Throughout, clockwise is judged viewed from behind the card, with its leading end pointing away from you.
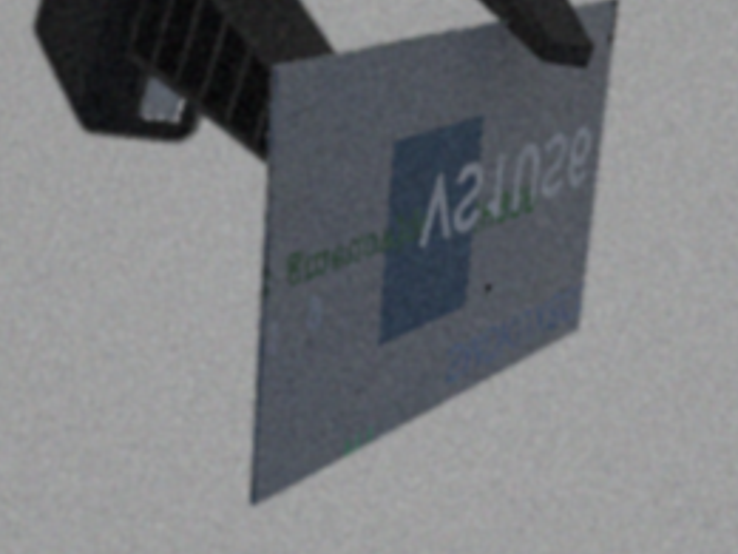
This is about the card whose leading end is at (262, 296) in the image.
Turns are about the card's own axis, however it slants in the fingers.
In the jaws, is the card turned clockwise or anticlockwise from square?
Clockwise
